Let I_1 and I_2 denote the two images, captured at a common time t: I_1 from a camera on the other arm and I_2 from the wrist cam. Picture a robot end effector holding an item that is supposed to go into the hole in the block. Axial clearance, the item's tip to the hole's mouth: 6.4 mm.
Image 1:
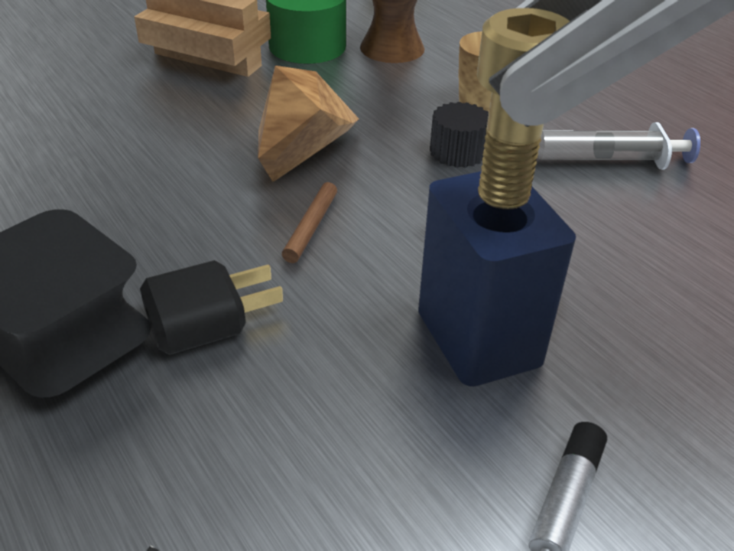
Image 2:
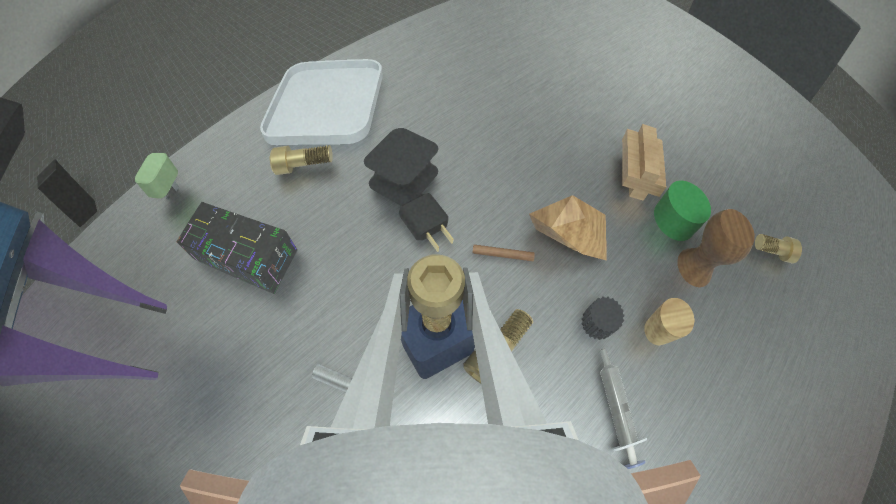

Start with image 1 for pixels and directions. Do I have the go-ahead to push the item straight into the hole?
Yes. It's lined up and straight, so push it straight in.

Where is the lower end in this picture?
(503, 194)

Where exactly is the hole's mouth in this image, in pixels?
(500, 211)

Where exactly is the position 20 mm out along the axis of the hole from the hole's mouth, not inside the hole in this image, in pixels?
(510, 156)

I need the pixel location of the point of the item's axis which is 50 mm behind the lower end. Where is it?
(529, 38)

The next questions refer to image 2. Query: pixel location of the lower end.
(436, 319)

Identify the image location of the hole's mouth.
(436, 322)

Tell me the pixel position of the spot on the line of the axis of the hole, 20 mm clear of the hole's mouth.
(436, 310)

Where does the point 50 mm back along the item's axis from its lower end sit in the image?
(436, 281)

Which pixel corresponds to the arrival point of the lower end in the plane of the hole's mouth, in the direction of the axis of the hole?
(436, 322)

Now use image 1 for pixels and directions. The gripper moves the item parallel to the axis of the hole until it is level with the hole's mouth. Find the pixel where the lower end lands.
(500, 211)
